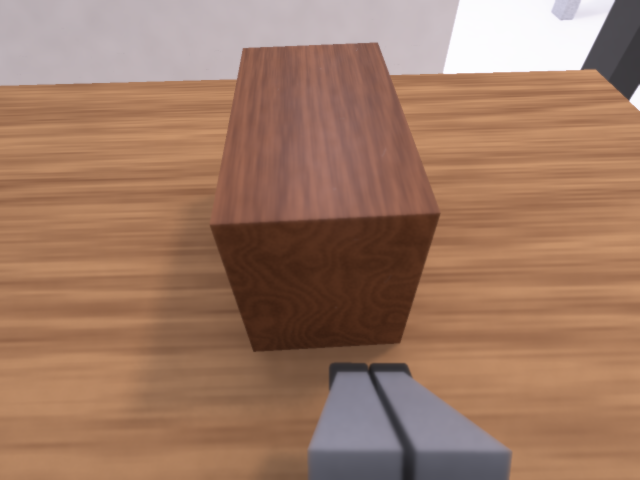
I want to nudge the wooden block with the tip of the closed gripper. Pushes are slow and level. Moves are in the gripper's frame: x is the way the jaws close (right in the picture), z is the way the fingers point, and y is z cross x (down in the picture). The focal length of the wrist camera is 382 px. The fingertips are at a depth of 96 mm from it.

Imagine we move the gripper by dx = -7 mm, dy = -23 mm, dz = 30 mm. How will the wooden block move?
It slides along with almost no turn.
